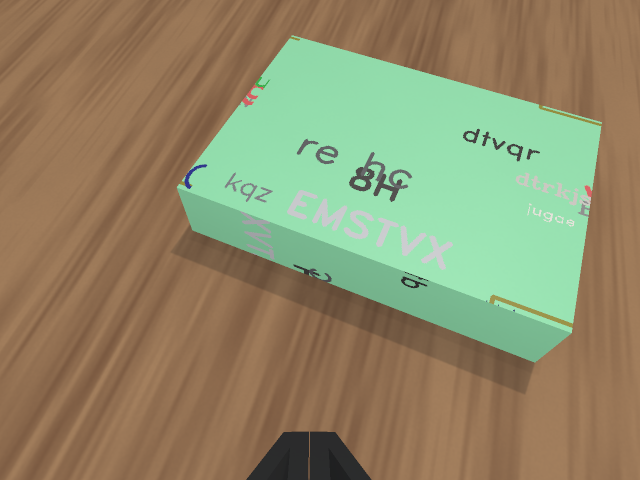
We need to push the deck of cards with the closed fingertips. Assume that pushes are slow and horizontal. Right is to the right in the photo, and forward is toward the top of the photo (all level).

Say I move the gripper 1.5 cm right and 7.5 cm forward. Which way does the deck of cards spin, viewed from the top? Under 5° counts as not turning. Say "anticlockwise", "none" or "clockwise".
clockwise

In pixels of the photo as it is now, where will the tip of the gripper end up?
(363, 162)

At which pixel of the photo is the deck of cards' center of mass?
(396, 176)

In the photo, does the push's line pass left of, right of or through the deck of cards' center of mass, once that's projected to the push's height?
Left of it
